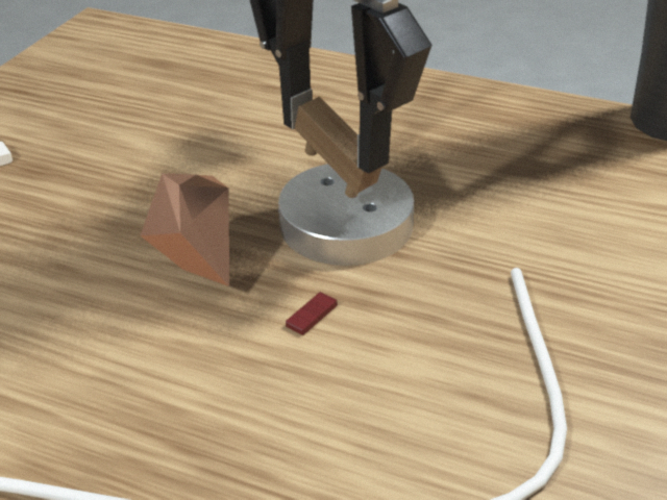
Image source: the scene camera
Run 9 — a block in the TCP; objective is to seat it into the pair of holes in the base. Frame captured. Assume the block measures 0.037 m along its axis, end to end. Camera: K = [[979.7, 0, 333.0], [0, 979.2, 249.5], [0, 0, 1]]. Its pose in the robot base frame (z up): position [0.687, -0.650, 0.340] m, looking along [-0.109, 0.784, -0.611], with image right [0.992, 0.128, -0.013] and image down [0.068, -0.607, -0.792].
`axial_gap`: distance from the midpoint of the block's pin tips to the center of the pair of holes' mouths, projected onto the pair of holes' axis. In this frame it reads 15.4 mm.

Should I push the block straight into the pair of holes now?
Not yet. Swing the block's back end 10 degrees to the left and 17 degrees away from the viewer, pivoting on its lower end. Move the block 11 mm to the right and 2 mm toward the viewer. Then guide it straight in.

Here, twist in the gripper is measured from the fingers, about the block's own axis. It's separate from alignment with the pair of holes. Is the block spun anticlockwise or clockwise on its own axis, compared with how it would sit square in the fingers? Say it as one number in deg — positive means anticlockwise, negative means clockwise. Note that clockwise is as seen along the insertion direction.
-1

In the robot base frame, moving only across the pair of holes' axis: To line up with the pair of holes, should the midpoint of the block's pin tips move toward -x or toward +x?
+x

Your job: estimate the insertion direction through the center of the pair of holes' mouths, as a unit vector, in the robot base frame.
[0.00, 0.00, -1.00]

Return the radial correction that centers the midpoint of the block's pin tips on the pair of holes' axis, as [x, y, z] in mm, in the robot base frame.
[10.8, -0.3, 0.0]

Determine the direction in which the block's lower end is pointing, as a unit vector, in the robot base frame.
[-0.21, 0.27, -0.94]
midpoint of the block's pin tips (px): (330, 172)
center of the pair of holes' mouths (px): (348, 194)
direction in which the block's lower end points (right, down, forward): [-0.16, 0.57, 0.81]
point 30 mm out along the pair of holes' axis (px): (348, 153)
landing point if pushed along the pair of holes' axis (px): (331, 193)
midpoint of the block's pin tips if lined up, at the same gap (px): (348, 173)
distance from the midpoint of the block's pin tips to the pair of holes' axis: 11 mm
